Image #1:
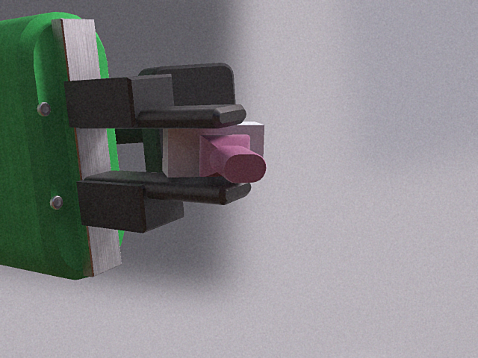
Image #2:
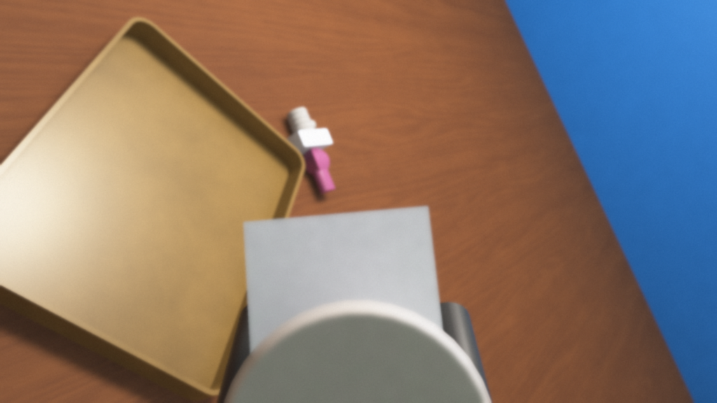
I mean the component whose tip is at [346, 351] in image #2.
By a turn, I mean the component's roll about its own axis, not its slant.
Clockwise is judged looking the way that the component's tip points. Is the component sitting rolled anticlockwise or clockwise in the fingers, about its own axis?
Anticlockwise
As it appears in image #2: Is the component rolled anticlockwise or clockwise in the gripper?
Anticlockwise
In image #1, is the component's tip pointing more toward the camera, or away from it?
Toward
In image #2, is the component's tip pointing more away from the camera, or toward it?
Away
